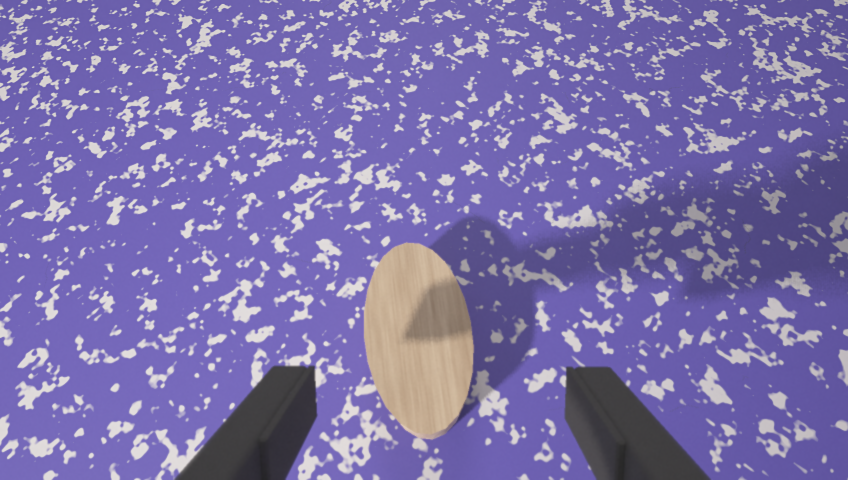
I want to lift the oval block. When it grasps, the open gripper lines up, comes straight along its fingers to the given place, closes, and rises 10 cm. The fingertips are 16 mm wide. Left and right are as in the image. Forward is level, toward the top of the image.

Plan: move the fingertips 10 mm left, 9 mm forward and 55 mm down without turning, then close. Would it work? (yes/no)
yes

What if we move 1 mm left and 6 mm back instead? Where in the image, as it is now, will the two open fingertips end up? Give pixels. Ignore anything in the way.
(311, 413) and (565, 415)

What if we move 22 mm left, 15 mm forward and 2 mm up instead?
(250, 340) and (488, 341)

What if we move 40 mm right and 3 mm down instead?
(451, 391) and (699, 392)

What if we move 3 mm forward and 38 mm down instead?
(341, 398) and (538, 399)

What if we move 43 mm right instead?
(463, 390) and (716, 391)

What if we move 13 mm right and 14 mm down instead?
(366, 397) and (594, 398)

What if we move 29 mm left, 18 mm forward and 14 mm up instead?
(210, 318) and (463, 318)
